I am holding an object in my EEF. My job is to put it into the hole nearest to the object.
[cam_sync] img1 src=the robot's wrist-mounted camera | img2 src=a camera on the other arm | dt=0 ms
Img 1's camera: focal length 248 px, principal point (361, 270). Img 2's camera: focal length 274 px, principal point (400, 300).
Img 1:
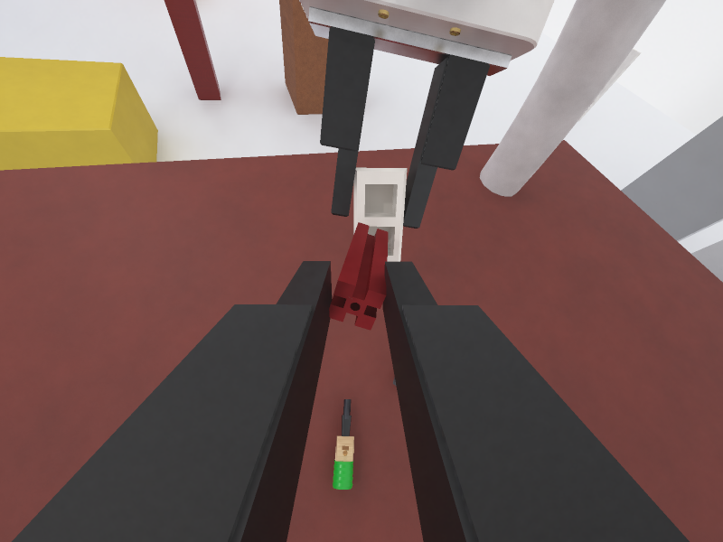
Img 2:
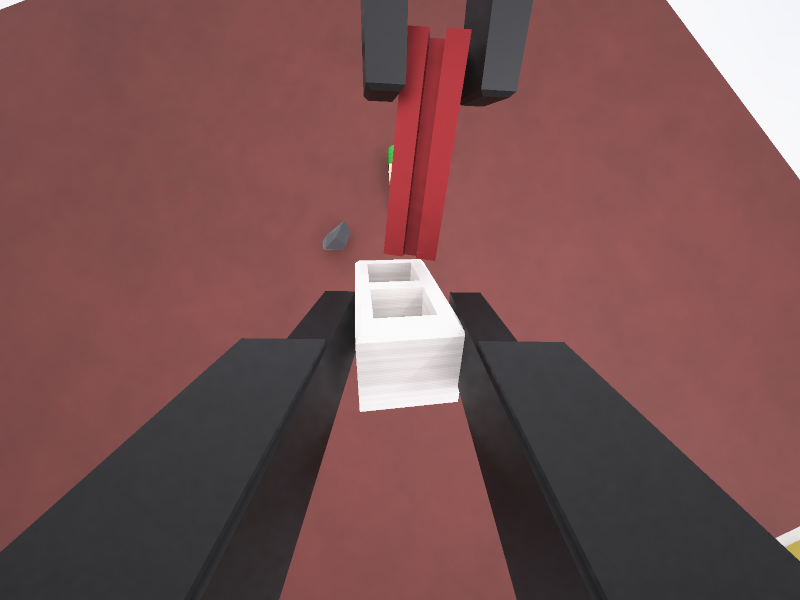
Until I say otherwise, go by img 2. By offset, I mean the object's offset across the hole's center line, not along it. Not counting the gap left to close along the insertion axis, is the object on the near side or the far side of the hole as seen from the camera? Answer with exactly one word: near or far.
near
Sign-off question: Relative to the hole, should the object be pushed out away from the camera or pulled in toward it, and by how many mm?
Out away from the camera, 1.5 mm
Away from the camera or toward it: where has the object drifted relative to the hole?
Toward it
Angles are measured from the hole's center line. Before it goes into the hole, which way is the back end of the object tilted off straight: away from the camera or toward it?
The back end is tilted 9.2° away from the camera.
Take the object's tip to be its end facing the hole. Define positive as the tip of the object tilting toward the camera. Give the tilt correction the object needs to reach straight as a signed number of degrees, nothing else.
-9.2
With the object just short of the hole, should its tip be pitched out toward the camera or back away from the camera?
Back away from the camera
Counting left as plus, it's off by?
-8.2 mm
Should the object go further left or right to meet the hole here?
left
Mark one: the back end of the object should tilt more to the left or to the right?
left
